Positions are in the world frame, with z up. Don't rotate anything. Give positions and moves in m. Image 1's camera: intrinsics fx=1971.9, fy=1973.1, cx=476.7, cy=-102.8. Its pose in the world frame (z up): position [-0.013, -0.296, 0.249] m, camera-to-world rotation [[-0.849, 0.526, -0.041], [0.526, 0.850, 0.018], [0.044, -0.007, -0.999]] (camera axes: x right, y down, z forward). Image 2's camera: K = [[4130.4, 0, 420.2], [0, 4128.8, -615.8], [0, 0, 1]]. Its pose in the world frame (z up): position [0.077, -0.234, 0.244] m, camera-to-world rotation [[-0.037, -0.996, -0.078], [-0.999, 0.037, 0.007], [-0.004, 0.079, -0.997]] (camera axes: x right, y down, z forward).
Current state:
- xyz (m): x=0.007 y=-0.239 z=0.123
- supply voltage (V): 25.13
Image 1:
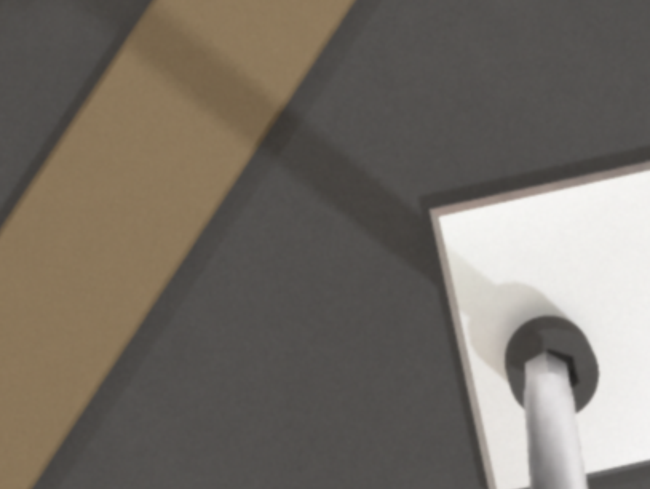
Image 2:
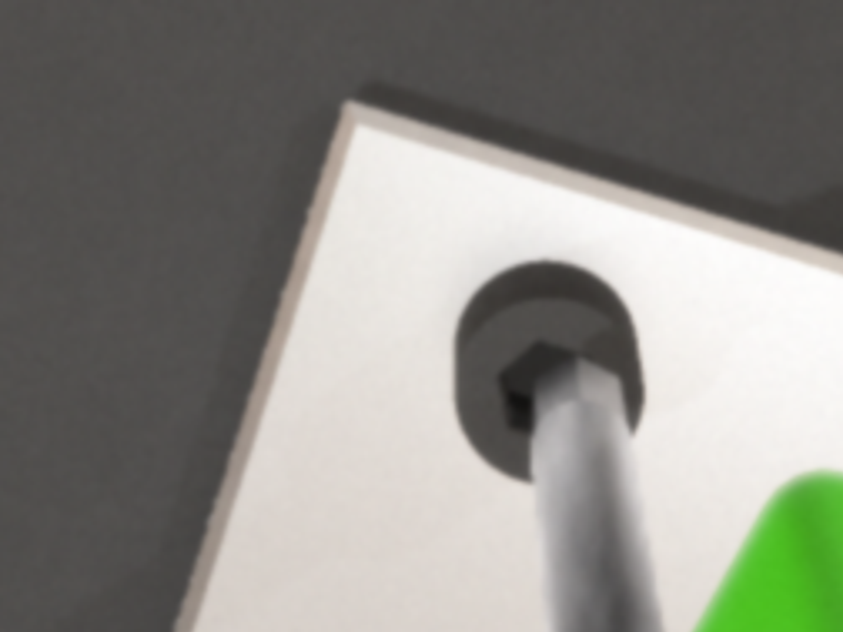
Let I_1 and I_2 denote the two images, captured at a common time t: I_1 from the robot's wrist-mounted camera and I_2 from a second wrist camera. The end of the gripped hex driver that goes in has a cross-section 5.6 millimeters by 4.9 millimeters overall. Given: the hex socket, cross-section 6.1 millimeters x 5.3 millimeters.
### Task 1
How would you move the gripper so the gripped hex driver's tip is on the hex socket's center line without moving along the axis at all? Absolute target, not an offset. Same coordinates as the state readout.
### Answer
x=0.006 y=-0.238 z=0.123
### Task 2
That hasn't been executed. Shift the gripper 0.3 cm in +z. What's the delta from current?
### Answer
x=0.000 y=0.000 z=0.003
